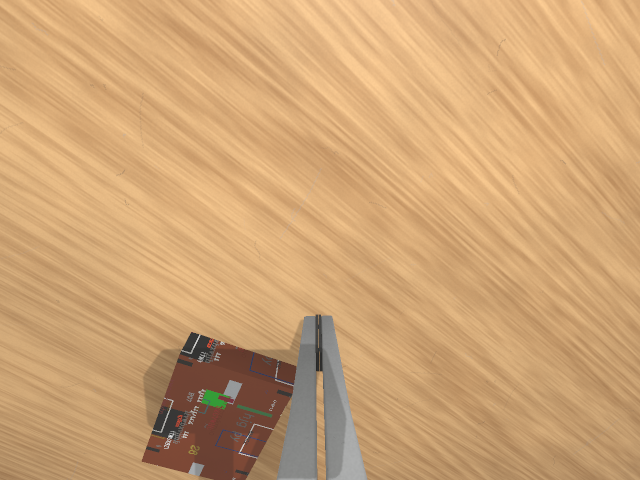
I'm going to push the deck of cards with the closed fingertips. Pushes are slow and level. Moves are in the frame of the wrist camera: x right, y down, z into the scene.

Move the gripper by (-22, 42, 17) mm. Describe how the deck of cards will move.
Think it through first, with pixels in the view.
The push goes from (318, 323) to (277, 391).
In the view, it goes mostly down.
The center of mass is at (218, 414).
The push's line passes right of the center of mass.
Pushing down, right of the center of mass, turns it clockwise.
Answer: It slides, and turns clockwise by about 10° (seen from above).
